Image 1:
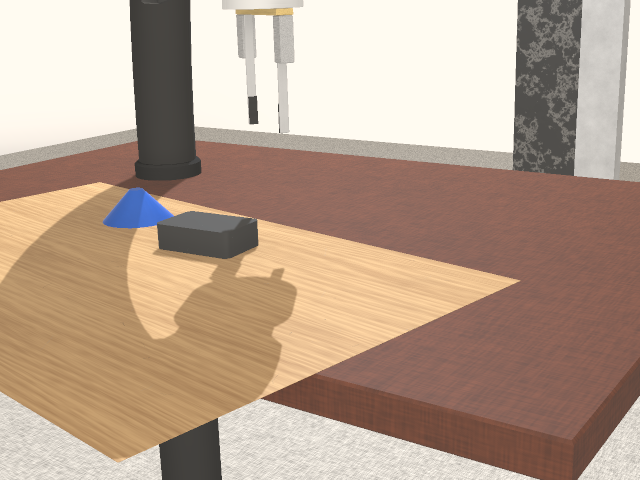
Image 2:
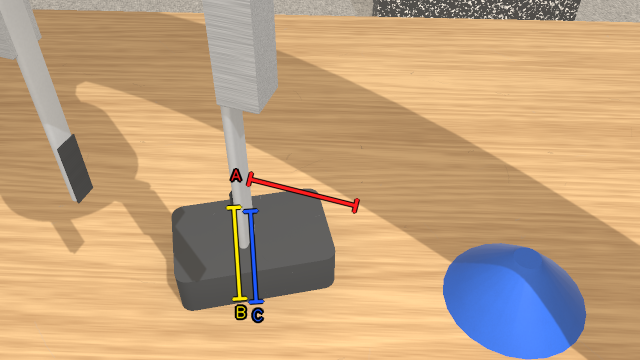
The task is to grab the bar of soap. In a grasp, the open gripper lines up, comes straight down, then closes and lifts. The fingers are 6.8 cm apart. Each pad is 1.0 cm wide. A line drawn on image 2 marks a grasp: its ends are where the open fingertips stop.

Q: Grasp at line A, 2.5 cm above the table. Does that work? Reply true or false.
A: false
